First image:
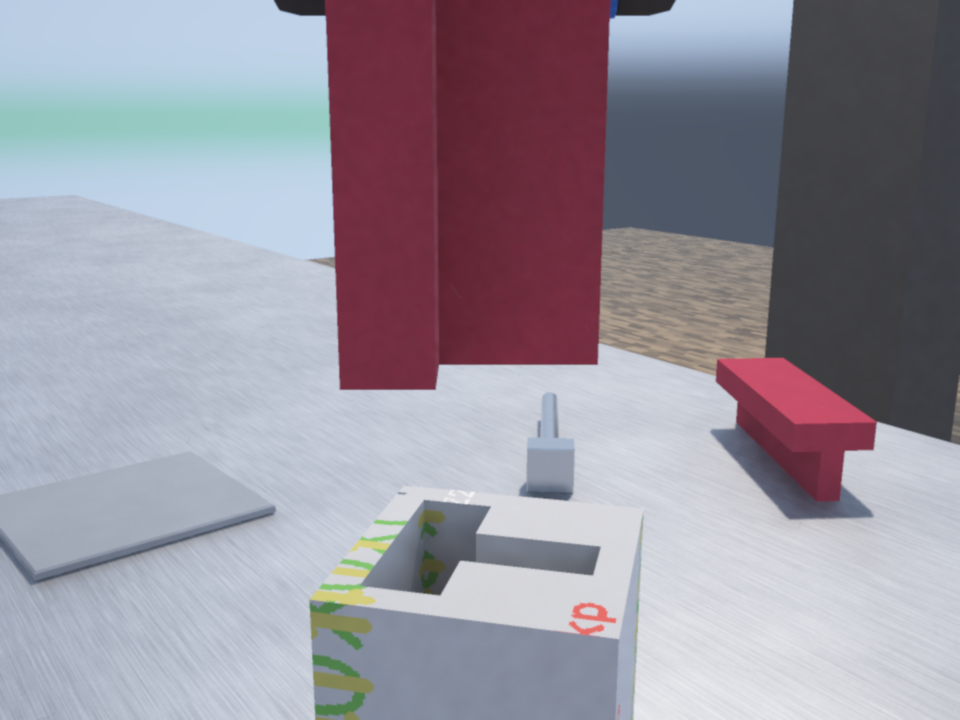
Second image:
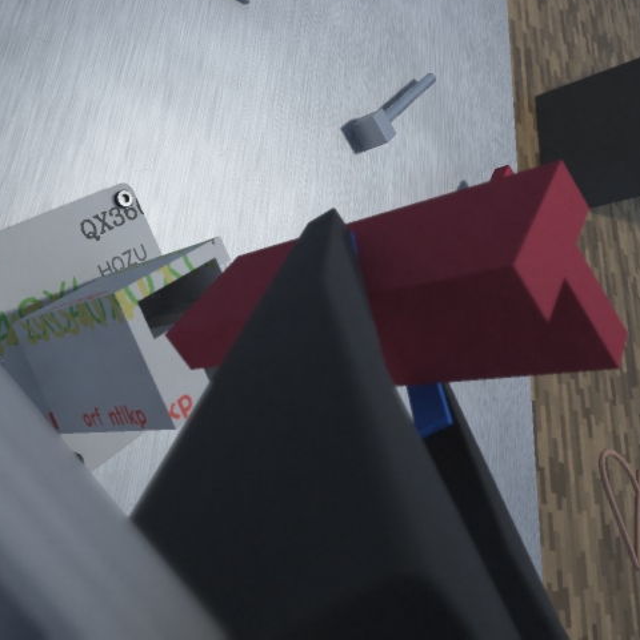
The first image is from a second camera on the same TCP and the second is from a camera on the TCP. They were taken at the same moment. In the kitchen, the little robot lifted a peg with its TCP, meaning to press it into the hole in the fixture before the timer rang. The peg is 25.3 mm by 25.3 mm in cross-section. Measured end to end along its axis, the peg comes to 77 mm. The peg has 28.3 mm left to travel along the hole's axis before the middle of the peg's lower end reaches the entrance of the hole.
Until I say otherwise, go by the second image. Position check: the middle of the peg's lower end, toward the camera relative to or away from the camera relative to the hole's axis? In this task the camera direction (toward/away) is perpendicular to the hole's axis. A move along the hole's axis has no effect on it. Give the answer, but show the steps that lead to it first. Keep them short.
The second image: tip at [237, 339], hole at [199, 325]
The first image: tip at [474, 356], hole at [493, 549]
Let g be the gap along the axis, d the offset away from the second image's camera, and s the offset downward in the second image
s ≈ 4.6 mm
In the second image it looks 7.3 mm out along the axis: 0.58 g + 0.81 d - 0.02 s = 7.3
In the first image it looks 20.2 mm out along the axis: 0.9 g + 0.37 d - 0.23 s = 20.2
Solving: g = 28.2 mm, d = -11.0 mm
=> toward

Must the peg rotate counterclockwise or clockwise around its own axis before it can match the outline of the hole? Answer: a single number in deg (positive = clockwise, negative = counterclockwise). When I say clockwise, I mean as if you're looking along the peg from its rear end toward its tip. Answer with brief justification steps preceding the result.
Across its tip, its midline runs from [203, 292] to [270, 384]
Matched to the hole, that would run from [213, 284] to [262, 393]
So it's rolled about 14° counterclockwise
=> 14
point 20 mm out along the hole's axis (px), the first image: [494, 397]
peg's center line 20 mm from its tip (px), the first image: [474, 164]
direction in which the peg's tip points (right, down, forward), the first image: [0.00, 0.97, 0.26]
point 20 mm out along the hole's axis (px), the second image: [250, 315]
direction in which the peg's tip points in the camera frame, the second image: [-0.69, 0.29, 0.66]
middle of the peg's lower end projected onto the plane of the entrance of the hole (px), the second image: [163, 352]
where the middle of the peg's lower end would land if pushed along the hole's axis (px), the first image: [474, 595]
